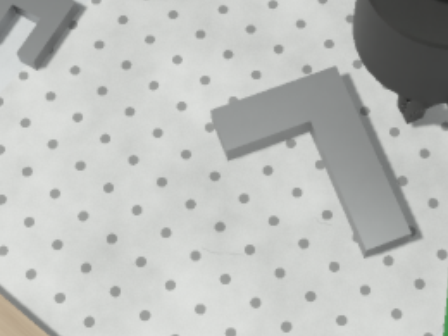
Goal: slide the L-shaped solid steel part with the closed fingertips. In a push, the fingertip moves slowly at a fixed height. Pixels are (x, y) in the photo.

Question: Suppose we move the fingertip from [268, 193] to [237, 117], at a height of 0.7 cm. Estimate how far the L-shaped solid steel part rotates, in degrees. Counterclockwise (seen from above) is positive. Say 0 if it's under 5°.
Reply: -22
